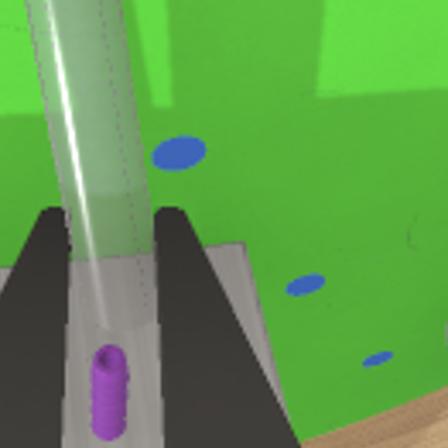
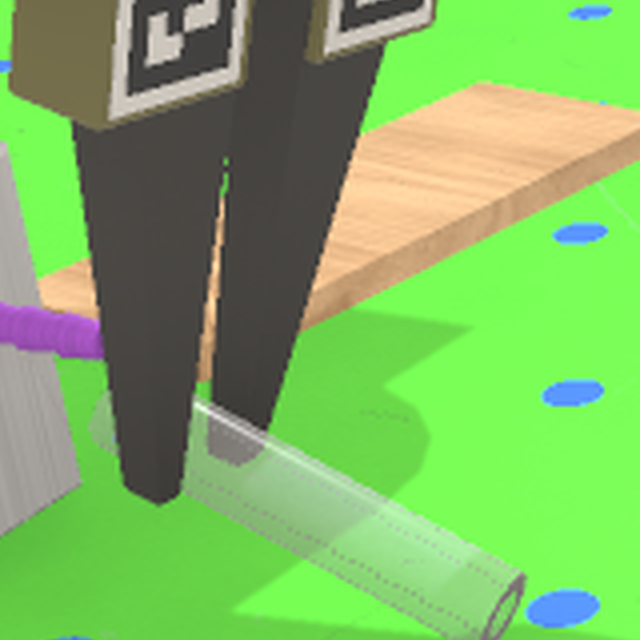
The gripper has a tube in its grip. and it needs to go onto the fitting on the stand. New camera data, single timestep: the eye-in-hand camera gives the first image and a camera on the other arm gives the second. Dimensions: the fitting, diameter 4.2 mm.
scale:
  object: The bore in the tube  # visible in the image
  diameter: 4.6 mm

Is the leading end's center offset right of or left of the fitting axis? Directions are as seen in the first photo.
right

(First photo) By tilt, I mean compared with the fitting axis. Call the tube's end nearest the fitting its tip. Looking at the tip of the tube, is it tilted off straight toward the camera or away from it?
Toward

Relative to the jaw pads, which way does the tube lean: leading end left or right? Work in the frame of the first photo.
right

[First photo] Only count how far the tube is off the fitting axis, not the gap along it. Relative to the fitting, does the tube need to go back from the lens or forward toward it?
Forward toward the lens, 5 mm.

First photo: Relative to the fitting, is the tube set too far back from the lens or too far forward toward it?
Too far back from the lens, 5 mm.

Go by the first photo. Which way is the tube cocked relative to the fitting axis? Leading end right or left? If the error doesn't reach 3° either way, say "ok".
right

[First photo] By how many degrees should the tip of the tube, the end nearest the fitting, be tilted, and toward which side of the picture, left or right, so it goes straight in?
9.1° to the left
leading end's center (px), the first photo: (124, 308)
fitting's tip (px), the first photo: (109, 358)
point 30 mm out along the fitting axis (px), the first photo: (112, 186)
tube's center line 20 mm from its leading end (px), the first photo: (95, 136)
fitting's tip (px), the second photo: (107, 342)
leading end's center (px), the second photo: (115, 402)
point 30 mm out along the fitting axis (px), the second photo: (378, 390)
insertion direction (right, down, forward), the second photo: [-0.88, -0.15, 0.45]
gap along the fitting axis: 0.002 m
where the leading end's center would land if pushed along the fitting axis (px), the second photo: (101, 400)
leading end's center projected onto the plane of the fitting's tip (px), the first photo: (123, 315)
